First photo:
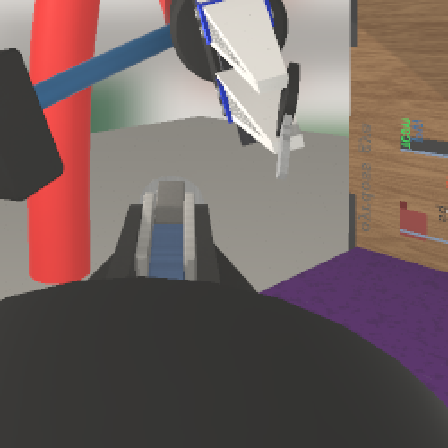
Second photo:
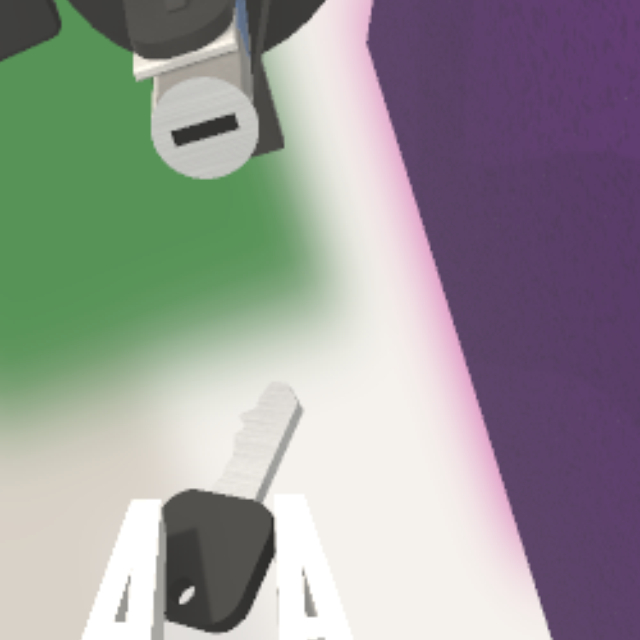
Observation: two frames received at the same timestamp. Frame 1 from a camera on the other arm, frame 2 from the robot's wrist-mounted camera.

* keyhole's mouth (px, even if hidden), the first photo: (171, 206)
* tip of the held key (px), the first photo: (282, 176)
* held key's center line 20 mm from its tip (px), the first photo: (286, 121)
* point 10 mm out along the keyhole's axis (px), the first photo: (172, 188)
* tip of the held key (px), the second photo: (282, 386)
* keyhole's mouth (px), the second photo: (204, 130)
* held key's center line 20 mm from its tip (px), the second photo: (228, 504)
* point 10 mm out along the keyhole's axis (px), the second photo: (205, 169)
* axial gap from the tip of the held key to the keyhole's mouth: 23.3 mm
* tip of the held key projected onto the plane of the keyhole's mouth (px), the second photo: (274, 285)
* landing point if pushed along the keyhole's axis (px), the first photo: (298, 217)
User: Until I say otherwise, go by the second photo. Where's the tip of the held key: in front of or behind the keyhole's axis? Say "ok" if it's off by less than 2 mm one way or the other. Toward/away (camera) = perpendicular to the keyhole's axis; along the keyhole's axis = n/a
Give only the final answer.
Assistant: behind
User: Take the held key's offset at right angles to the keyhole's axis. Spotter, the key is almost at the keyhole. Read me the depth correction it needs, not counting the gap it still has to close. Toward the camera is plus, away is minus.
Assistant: +27.0 mm
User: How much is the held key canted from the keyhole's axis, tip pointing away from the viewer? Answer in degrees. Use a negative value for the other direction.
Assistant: -19
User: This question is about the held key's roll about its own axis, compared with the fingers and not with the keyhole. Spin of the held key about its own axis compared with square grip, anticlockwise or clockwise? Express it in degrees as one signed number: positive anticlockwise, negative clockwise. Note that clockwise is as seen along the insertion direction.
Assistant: 26
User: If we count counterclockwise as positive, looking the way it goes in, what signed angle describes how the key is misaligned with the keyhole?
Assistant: 8°
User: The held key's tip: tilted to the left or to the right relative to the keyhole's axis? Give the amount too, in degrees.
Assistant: right, 25°
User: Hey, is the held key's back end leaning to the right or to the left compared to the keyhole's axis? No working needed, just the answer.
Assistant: left
